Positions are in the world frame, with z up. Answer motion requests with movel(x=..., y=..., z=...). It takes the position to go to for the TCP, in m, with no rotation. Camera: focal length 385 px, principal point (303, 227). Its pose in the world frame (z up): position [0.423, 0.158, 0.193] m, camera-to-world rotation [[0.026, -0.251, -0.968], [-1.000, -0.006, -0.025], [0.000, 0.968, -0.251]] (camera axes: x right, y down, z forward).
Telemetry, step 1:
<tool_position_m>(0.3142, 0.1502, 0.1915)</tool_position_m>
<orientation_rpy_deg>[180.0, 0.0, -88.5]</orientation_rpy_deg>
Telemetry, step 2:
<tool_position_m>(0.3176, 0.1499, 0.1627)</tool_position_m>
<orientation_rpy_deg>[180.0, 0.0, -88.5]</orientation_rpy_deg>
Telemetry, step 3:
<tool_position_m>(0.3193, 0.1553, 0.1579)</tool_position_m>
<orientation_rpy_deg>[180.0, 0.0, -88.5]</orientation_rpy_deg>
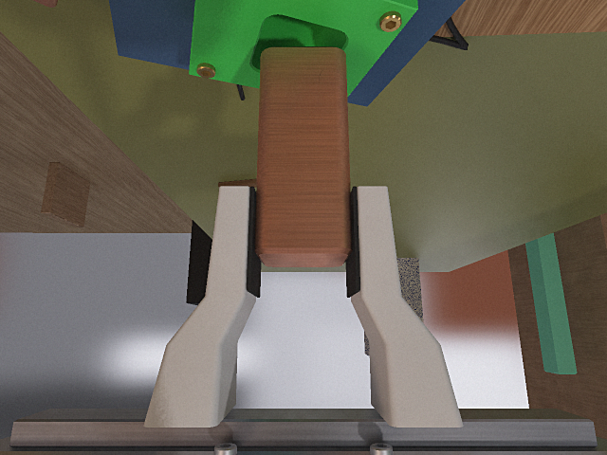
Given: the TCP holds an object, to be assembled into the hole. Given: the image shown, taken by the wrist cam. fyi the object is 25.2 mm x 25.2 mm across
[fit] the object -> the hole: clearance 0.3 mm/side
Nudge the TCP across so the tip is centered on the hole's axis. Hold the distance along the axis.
movel(x=0.3195, y=0.1573, z=0.1579)
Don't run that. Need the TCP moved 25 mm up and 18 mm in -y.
movel(x=0.3193, y=0.1373, z=0.1829)
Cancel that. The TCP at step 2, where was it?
(0.3176, 0.1499, 0.1627)
